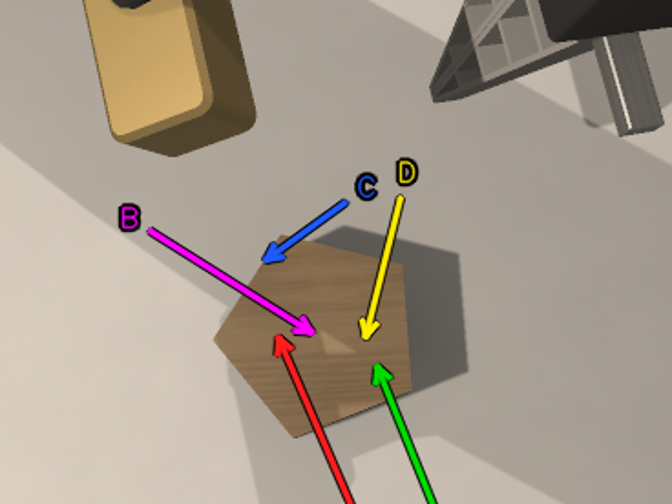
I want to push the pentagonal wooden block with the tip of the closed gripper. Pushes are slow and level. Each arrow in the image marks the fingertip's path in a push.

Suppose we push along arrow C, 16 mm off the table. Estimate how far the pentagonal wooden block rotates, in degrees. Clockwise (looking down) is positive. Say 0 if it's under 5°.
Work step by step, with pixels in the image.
The push goes from (345, 202) to (266, 259).
In the image, it goes mostly left.
The center of mass is at (321, 337).
The push's line passes above the center of mass.
Pushing left, above the center of mass, turns it counterclockwise.
Answer: -19
